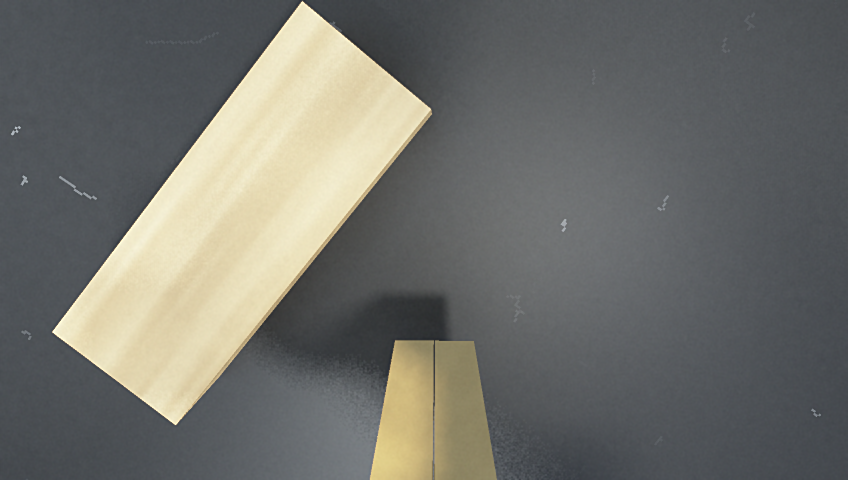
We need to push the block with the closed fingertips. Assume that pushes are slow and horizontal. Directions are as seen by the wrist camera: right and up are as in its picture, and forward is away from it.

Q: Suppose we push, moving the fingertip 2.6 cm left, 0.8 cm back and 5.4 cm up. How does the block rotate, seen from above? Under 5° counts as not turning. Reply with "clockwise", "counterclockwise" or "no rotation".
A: counterclockwise

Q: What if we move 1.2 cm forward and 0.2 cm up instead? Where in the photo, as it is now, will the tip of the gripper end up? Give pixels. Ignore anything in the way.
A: [433, 344]

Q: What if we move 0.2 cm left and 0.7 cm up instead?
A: [423, 319]
